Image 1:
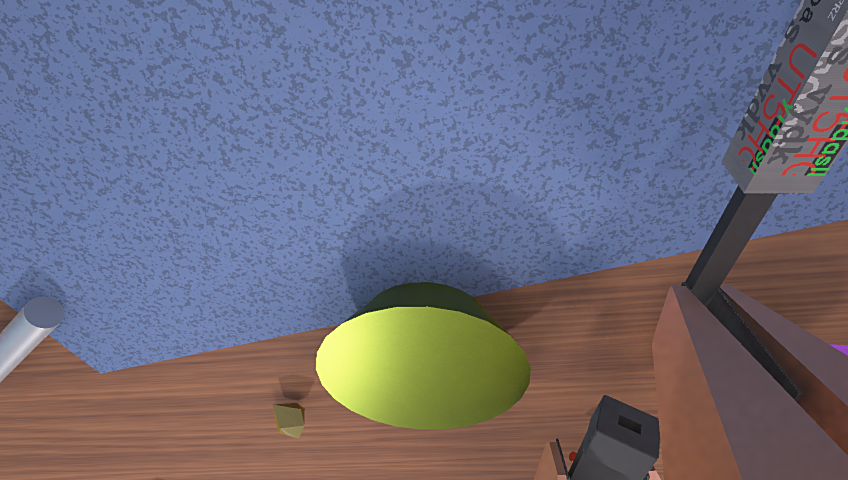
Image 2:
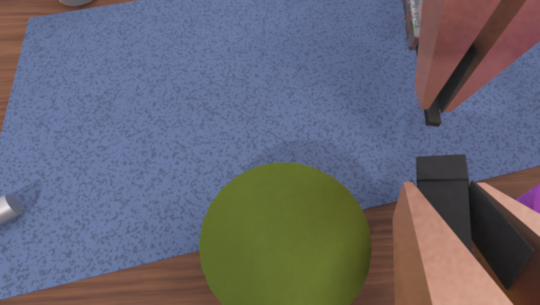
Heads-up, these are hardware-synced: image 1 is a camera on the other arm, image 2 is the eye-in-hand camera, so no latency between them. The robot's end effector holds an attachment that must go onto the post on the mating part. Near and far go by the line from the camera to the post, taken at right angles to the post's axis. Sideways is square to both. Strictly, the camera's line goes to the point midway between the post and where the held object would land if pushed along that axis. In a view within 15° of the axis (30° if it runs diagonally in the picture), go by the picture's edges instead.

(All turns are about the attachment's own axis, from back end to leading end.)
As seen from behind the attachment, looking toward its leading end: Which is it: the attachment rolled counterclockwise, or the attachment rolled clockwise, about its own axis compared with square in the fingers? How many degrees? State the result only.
24° counterclockwise

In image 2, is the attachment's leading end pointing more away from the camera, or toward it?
Away

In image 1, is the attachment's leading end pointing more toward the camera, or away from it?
Toward
